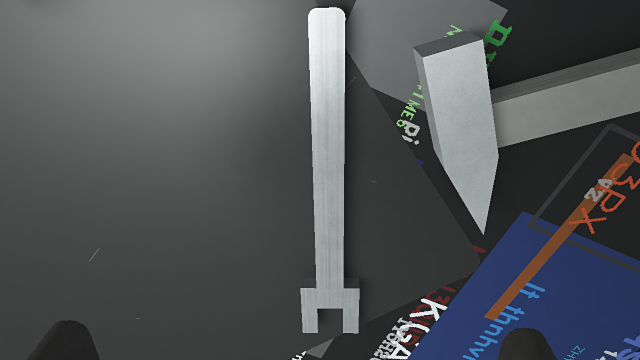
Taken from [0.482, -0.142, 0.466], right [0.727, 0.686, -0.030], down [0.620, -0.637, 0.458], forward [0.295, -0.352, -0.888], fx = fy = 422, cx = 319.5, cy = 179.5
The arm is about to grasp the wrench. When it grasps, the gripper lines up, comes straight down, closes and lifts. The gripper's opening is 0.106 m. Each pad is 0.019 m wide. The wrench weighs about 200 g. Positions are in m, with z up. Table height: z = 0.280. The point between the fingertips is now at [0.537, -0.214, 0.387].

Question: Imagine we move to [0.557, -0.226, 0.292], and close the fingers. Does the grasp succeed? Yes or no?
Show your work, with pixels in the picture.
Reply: Open fingertips: [218, 221] and [435, 223]
Their height above the table: 0.012 m
Way in: clear.
Between the pads: nothing. They close 0.003 m short of it.
Answer: No

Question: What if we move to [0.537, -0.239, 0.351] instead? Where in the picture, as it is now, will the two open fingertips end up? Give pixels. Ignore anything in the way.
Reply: [112, 299] and [404, 303]

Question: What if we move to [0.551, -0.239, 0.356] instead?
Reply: [138, 329] and [432, 334]
